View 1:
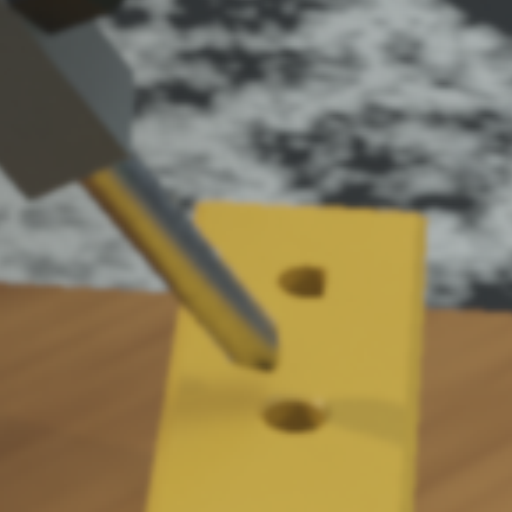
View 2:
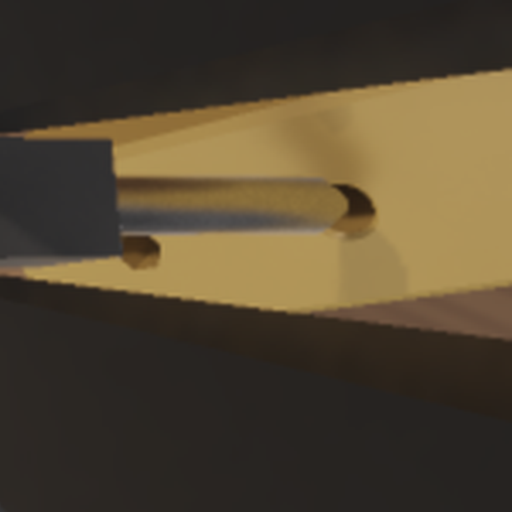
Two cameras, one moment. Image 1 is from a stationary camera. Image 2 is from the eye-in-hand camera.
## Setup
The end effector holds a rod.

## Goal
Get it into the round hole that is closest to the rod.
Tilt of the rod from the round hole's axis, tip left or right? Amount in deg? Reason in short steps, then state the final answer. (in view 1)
Tip at (271, 364)
30 mm back along its center line: (80, 135)
If it were straight, that would be at (281, 43)
The difference has a component of 196.6 px left
At about 12.56 px/mm, that's 196.6 / 12.56 = 15.7 mm
Its back end leans asin(15.7 / 30) = 32° that way, so its tip points right
So: 32° right
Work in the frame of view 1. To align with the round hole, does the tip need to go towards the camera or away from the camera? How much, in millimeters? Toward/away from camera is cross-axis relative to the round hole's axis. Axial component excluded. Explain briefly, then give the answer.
View 1: tip at (271, 364), round hole at (294, 412)
View 2: tip at (338, 205), round hole at (341, 211)
Let g be the gap along the axis, d the offset away from view 1's camera, and s the offset to the right in view 1
s ≈ -2.1 mm
In view 1 it looks 4.0 mm out along the axis: 0.83 g + 0.55 d = 4.0
In view 2 it looks -0.4 mm out along the axis: 0.56 g - 0.65 d + 0.51 s = -0.4
Solving: g = 3.5 mm, d = 2.0 mm
So: 2.0 mm towards
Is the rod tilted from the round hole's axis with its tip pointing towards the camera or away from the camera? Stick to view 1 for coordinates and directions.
Away
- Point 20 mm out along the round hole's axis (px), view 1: (302, 207)
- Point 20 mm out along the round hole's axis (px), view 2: (262, 321)
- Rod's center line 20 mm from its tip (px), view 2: (167, 205)
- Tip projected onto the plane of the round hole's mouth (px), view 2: (351, 187)
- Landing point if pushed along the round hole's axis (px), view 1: (270, 398)
